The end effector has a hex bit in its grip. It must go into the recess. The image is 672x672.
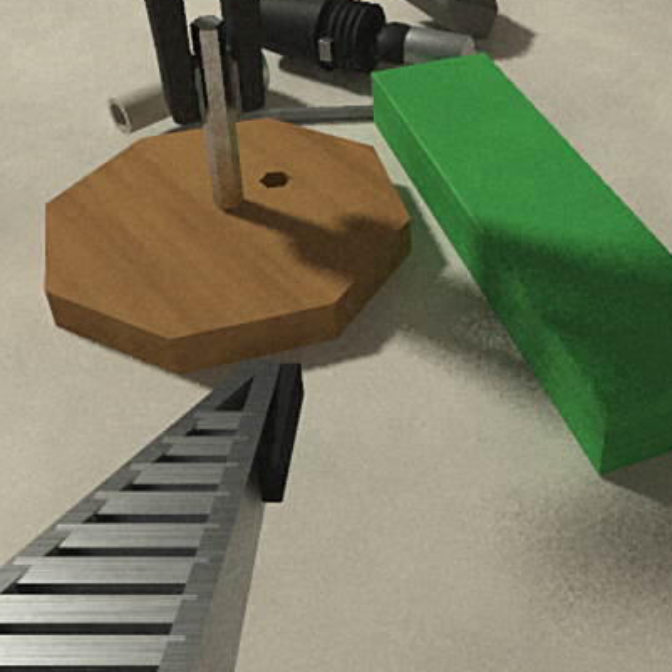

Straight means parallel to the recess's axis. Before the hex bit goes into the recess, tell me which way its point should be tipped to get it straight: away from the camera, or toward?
Toward

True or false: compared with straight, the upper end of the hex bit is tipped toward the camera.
True

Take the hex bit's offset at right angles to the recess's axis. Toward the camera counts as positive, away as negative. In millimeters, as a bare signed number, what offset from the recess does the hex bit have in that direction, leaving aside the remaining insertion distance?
8.6

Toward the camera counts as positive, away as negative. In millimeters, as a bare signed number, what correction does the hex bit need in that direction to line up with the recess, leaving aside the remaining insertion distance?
-8.6

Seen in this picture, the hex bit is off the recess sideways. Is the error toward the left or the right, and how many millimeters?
Toward the left, 12.8 mm

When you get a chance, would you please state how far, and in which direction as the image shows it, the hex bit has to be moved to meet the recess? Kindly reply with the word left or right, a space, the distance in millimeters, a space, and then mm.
right 12.8 mm

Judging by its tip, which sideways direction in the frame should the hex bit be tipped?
Right
